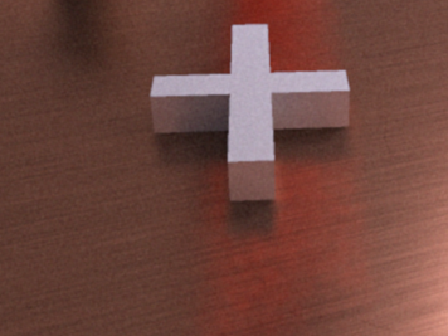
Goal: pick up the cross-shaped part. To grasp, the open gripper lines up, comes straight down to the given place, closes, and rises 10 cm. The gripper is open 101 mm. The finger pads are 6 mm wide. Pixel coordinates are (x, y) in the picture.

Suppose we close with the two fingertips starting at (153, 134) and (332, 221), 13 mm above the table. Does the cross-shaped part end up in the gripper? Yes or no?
No
